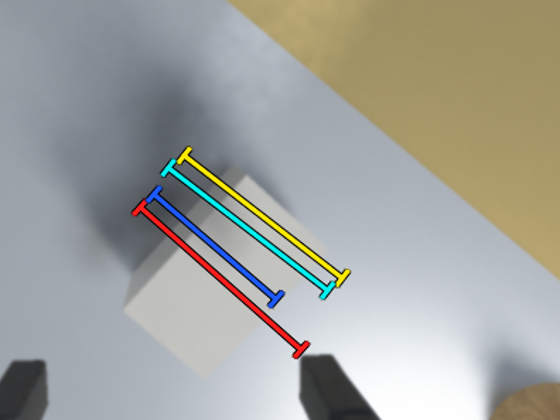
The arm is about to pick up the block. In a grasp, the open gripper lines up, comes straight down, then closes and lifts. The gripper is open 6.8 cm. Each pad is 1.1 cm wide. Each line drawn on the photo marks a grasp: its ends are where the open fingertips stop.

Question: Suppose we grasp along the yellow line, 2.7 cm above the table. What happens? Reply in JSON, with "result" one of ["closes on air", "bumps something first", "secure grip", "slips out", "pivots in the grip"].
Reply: {"result": "secure grip"}
